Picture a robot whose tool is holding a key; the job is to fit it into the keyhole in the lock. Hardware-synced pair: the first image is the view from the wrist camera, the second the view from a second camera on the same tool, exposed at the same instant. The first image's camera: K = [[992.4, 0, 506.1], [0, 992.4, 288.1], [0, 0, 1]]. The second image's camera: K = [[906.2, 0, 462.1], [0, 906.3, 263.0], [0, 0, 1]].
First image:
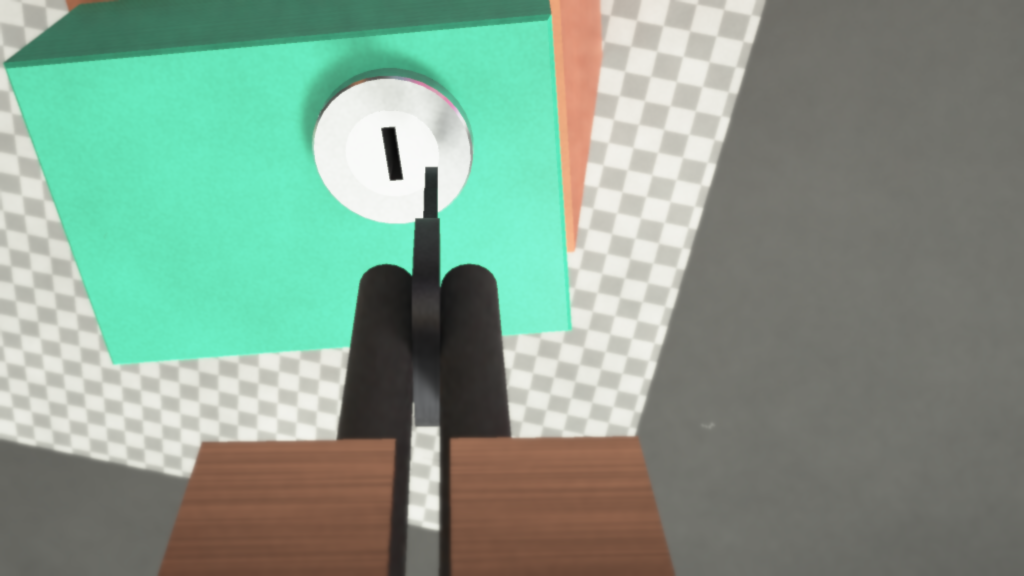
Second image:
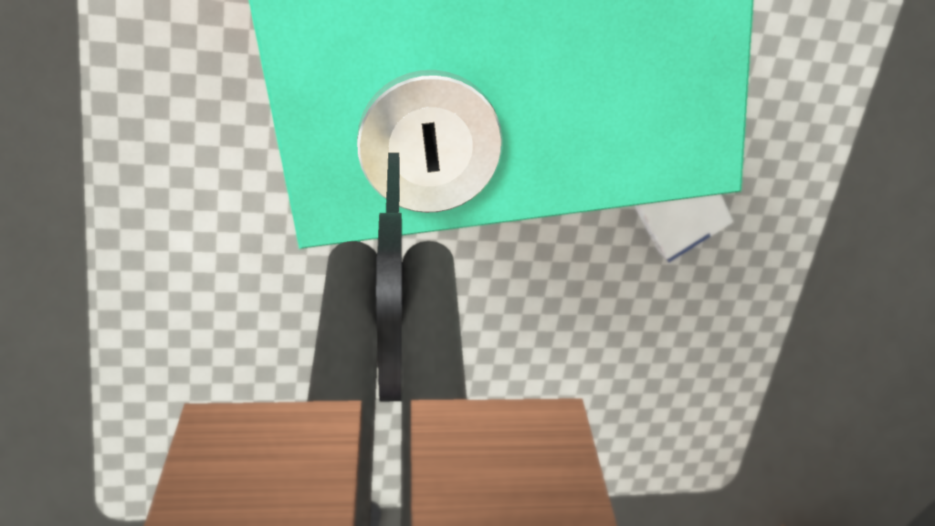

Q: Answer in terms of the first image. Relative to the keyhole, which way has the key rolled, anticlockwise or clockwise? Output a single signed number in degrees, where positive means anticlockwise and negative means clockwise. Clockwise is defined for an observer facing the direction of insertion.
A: -7
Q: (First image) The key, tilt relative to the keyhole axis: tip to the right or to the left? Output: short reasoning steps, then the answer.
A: Tip at (431,174)
50 mm back along its center line: (426,358)
If it were straight, that would be at (404,368)
The difference has a component of 20.3 px to the right
At about 9.16 px/mm, that's 20.3 / 9.16 = 2.2 mm
Its tail end leans asin(2.2 / 50) = 3° that way, so its tip points to the left
So: Left
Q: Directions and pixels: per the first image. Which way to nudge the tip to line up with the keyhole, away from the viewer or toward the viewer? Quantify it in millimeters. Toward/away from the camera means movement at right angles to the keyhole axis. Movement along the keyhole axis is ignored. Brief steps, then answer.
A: The first image: tip at (431,174), keyhole at (392,154)
The second image: tip at (394,169), keyhole at (430,147)
Let g be the gap along the axis, d the offset away from the first image's camera, and s the offset to the right in the first image
s ≈ 6.6 mm
In the first image it looks 1.6 mm out along the axis: 0.42 g + 0.91 d - 0.04 s = 1.6
In the second image it looks 2.4 mm out along the axis: 0.37 g - 0.86 d - 0.35 s = 2.4
Solving: g = 8.4 mm, d = -1.8 mm
So: Away, 1.8 mm
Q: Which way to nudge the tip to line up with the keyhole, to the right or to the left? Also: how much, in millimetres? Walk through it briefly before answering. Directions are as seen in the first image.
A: Tip at (431,174), keyhole at (392,154)
Gap along the axis ≈ 8.5 mm
Pushed straight in, it lands at (434,151)
Its miss has a component of 41.4 px to the right
Scale that way ≈ 6.29 px/mm
Offset = 41.4 / 6.29 = 6.6 mm
So: Left, 6.6 mm
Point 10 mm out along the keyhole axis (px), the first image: (386,180)
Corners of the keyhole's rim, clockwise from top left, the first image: (380,127), (395,126), (403,179), (389,181)
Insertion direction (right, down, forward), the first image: [0.00, -0.52, 0.85]
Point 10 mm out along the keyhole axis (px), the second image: (435,169)
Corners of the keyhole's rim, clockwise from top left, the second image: (421,123), (434,121), (440,171), (427,172)
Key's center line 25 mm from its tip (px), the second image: (392,241)
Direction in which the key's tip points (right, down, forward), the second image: [-0.05, -0.50, 0.86]
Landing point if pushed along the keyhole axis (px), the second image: (392,151)
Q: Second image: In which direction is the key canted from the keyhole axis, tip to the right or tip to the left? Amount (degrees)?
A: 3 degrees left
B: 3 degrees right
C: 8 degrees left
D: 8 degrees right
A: B
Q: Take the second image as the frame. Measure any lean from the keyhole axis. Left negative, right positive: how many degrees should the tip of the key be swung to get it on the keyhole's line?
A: -3°
